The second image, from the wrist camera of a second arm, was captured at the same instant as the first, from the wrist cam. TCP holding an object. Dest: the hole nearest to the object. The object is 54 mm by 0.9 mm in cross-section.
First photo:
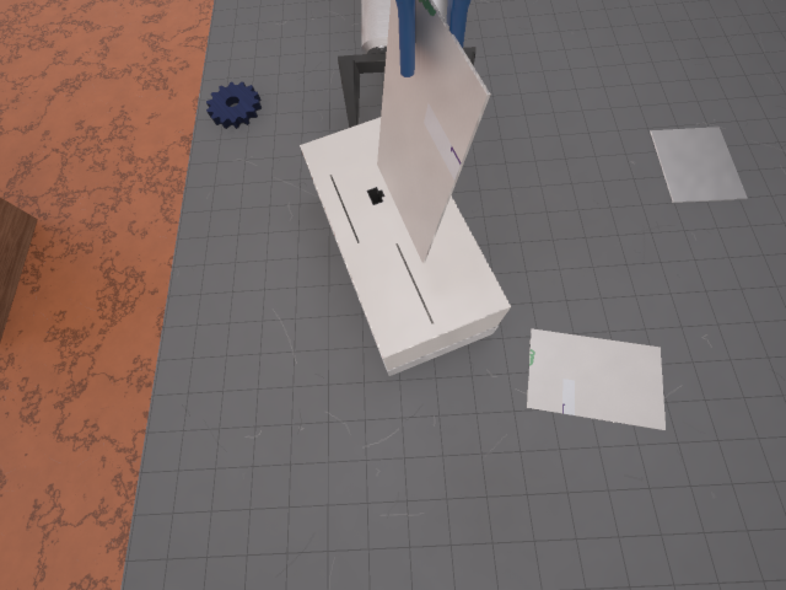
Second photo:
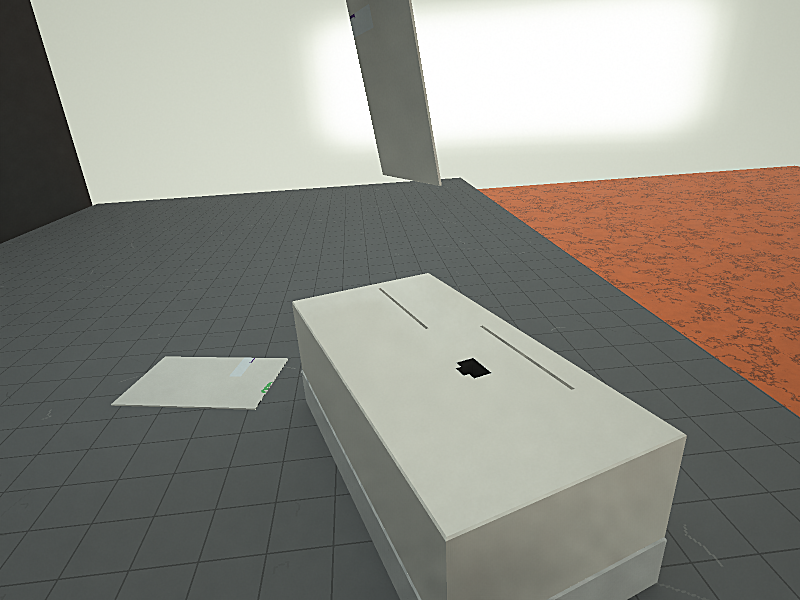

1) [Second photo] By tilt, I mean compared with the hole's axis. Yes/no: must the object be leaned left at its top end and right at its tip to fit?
no

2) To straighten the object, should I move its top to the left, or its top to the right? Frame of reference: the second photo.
Top to the right

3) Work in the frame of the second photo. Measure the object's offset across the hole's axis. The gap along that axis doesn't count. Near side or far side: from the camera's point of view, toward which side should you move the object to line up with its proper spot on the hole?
Far side

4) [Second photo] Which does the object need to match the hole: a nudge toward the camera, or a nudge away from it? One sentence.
It needs a nudge away from the camera.

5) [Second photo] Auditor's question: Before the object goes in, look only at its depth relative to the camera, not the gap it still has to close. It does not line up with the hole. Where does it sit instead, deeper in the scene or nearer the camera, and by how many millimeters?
Nearer the camera, 9.0 mm

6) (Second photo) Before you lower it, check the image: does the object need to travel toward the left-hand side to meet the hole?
Yes

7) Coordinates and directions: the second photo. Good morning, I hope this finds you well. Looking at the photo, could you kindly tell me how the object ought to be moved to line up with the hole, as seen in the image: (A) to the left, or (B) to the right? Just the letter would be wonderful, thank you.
A

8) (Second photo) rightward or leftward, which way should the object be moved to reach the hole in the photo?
leftward
